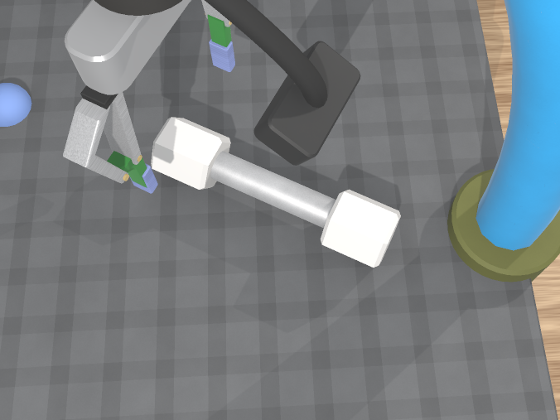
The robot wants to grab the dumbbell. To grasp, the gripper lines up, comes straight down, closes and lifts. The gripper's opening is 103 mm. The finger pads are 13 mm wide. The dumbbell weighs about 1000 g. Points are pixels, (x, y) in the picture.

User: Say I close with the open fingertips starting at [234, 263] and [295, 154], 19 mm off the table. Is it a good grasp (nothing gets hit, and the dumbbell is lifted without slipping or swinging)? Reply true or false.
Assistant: true
